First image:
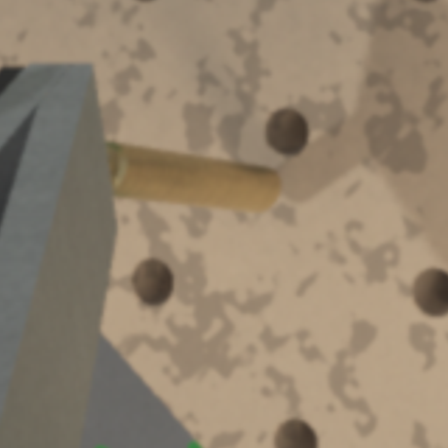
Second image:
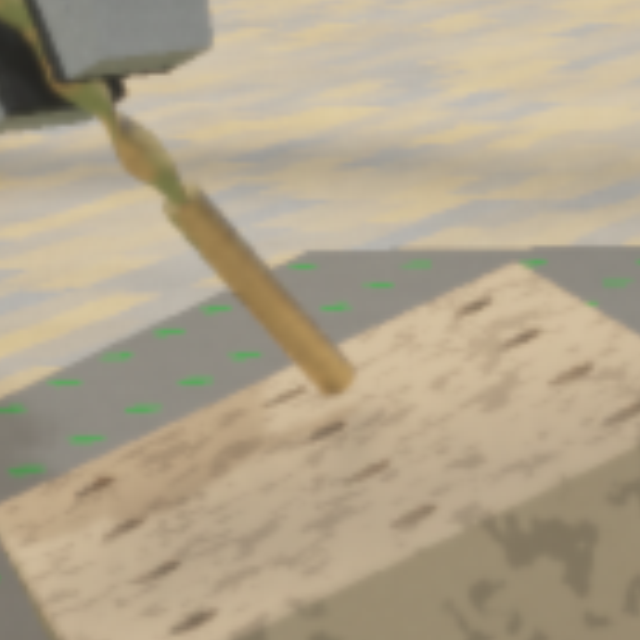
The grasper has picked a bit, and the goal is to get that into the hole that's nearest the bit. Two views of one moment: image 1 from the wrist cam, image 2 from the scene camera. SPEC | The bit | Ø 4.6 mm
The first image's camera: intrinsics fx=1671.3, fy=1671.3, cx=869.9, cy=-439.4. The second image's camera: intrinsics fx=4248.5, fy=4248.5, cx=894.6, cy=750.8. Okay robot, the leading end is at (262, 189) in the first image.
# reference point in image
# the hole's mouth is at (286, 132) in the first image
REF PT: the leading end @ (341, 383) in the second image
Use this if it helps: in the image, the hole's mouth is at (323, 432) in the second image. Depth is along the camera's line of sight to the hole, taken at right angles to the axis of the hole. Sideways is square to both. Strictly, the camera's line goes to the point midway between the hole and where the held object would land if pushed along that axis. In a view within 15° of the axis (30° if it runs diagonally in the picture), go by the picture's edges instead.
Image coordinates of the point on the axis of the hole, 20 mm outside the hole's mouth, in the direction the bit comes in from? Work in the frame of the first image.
(175, 198)

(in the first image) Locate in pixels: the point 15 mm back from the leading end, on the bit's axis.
(184, 179)

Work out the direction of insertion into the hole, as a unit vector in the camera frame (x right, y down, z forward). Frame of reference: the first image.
[0.18, 0.02, 0.98]

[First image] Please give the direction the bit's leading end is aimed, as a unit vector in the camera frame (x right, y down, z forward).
[0.18, 0.40, 0.90]

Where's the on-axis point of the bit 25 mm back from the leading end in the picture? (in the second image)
(200, 221)

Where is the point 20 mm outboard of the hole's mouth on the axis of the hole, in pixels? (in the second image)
(244, 261)

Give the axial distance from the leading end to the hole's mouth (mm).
3

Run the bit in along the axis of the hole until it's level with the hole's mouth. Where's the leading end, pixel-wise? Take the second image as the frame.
(353, 411)

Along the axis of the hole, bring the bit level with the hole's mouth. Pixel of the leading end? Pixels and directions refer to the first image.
(279, 178)

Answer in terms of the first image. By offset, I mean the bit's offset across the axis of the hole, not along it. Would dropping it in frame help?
No

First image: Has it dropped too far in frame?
Yes

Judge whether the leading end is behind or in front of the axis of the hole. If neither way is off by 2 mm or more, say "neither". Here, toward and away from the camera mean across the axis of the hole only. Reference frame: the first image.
behind

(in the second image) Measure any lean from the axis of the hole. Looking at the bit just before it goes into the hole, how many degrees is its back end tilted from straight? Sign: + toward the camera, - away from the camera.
+17°
